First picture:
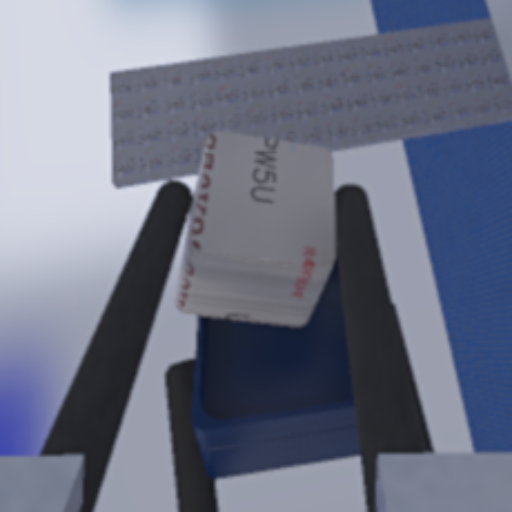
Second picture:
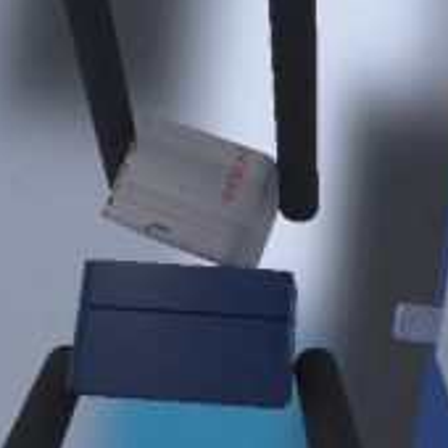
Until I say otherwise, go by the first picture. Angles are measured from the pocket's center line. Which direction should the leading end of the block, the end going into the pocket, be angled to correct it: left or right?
right
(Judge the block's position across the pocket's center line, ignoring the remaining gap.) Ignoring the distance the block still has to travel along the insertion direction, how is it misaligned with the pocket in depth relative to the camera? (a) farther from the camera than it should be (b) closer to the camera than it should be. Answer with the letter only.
a
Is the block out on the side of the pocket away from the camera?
Yes
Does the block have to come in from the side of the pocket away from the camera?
Yes
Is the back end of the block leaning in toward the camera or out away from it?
toward
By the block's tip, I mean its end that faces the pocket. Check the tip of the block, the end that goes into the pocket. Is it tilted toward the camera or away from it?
Away from it
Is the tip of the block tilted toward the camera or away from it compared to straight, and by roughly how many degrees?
Away from the camera, 5°
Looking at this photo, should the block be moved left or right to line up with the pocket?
It should be moved right.
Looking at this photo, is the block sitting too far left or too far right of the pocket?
It's sitting too far left.
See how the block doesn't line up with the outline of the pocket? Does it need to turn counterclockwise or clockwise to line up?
counterclockwise
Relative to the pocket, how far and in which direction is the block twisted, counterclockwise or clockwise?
It's twisted 5° clockwise.
